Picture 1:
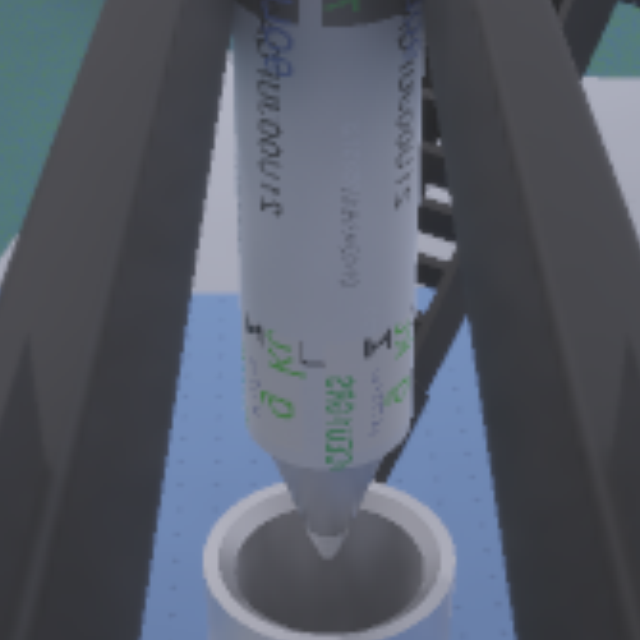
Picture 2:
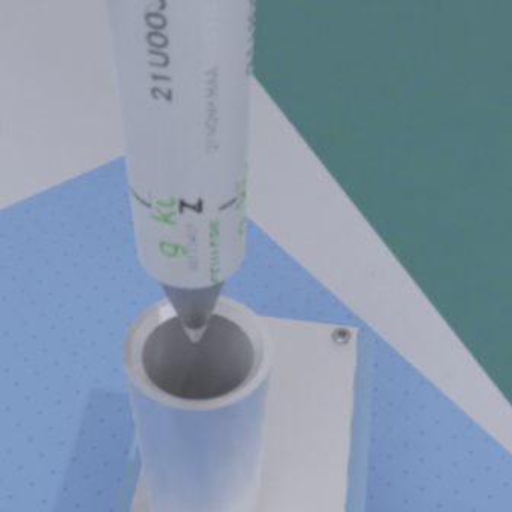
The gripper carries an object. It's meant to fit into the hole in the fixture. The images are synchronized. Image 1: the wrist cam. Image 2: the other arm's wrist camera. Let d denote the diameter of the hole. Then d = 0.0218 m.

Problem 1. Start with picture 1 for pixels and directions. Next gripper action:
It's lined up and straight, so push it straight in.
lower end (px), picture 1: x=327, y=553
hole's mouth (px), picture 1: x=329, y=557
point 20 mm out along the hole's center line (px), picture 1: x=329, y=436
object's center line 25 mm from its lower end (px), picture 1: x=327, y=396
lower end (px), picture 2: x=195, y=338
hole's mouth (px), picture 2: x=197, y=348
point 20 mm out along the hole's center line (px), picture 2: x=194, y=271
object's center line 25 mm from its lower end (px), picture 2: x=190, y=236
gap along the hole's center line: 1.7 mm
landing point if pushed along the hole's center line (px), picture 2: x=195, y=344
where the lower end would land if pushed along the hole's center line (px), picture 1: x=327, y=563
